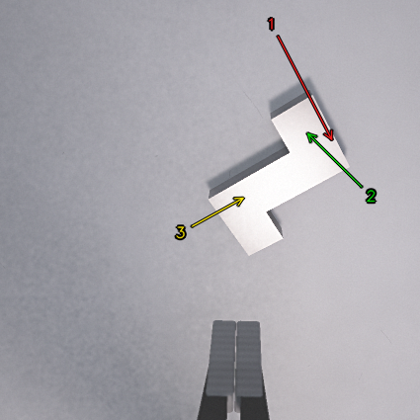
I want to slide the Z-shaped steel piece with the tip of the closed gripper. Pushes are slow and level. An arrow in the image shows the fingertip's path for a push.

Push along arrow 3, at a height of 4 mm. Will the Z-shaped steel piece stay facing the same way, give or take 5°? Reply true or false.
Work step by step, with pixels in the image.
The push goes from (191, 226) to (243, 198).
In the image, it goes mostly right.
The center of mass is at (276, 178).
The push's line passes through the center of mass.
Pushing right, through the center of mass, slides it with almost no turn.
Answer: true
